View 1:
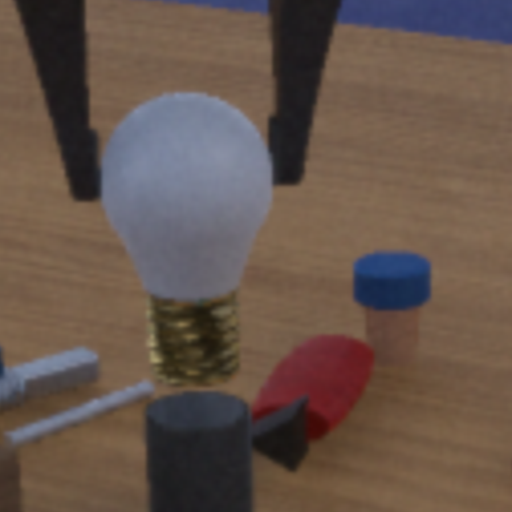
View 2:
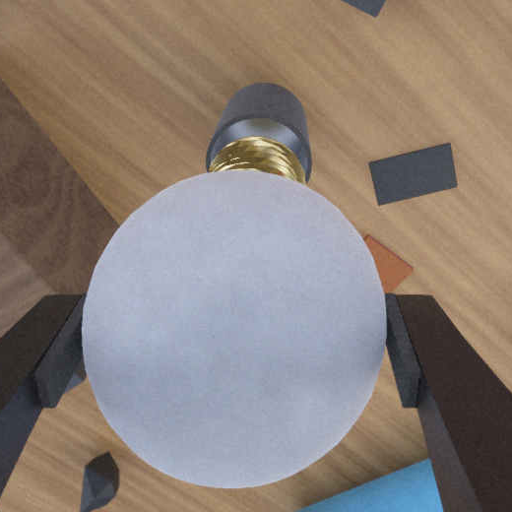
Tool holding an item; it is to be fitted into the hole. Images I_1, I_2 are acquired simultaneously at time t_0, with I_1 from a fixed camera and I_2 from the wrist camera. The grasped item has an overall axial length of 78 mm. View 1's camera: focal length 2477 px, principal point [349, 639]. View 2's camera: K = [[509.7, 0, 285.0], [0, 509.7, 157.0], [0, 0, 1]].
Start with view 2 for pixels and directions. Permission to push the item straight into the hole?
Yes. It's lined up and straight, so guide it straight in.
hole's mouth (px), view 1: [197, 409]
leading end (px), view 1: [195, 372]
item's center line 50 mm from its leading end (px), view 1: [187, 199]
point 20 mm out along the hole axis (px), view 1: [194, 343]
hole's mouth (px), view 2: [258, 164]
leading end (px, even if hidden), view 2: [256, 180]
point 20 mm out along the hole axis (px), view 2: [254, 194]
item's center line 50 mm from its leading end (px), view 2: [241, 295]
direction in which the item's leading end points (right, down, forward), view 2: [0.00, -0.35, 0.94]
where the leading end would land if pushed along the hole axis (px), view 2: [258, 164]
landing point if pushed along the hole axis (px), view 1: [197, 409]

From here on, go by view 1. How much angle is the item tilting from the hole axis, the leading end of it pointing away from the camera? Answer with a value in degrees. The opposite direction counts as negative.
0
